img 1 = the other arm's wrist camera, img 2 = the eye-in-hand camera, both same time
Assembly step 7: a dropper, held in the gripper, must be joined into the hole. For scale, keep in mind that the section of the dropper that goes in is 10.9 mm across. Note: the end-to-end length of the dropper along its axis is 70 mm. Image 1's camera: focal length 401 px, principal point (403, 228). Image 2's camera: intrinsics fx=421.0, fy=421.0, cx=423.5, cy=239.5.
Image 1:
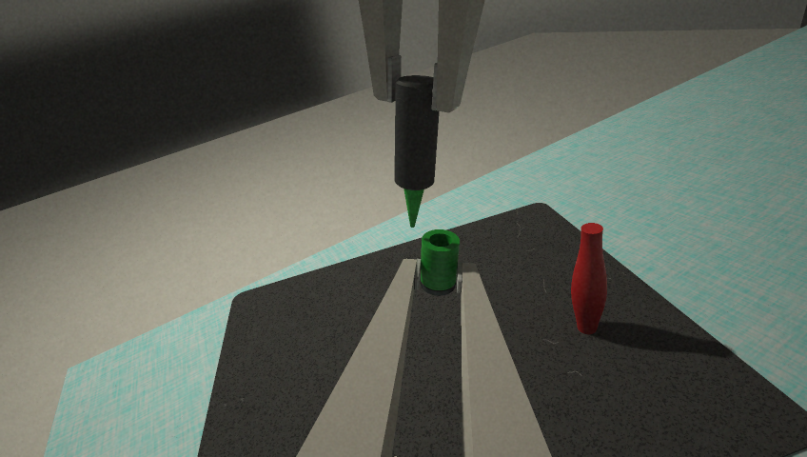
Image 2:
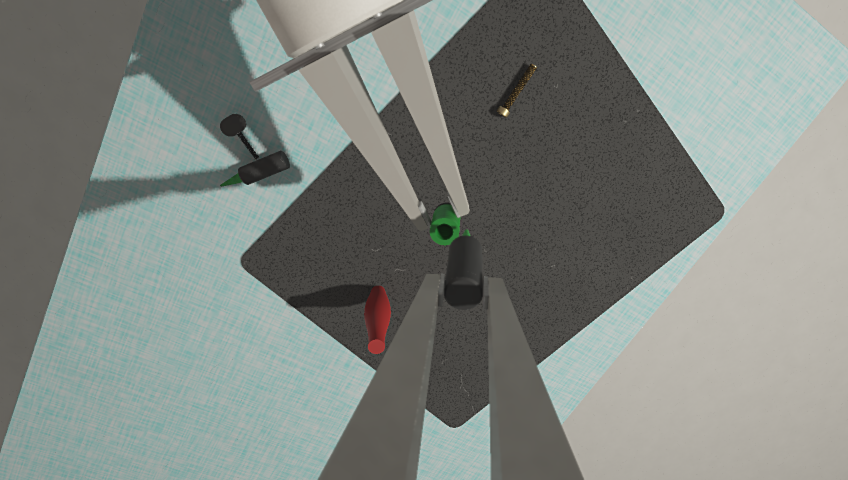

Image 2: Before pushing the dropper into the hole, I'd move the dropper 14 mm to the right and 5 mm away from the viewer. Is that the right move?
Not yet. That move goes the wrong way. Tilt the dropper's back end 2 degrees toward the viewer, pivoting on its leading end. Move the dropper 14 mm to the left and 5 mm away from the viewer. Then slide it straight in.
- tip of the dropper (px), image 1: (412, 226)
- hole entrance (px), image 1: (440, 239)
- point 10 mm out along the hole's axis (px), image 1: (441, 223)
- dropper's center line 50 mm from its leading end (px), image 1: (416, 127)
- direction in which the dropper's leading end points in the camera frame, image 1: [-0.02, 0.85, 0.53]
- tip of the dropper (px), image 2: (466, 230)
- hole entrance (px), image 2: (444, 231)
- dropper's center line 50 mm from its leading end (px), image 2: (464, 273)
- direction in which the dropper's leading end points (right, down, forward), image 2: [0.11, -0.45, 0.89]
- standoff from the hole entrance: 6 mm
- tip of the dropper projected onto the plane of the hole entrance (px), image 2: (466, 227)
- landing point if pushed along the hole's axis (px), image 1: (412, 235)

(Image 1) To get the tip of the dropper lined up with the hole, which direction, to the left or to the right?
right

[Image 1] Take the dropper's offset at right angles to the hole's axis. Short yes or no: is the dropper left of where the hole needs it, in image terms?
Yes
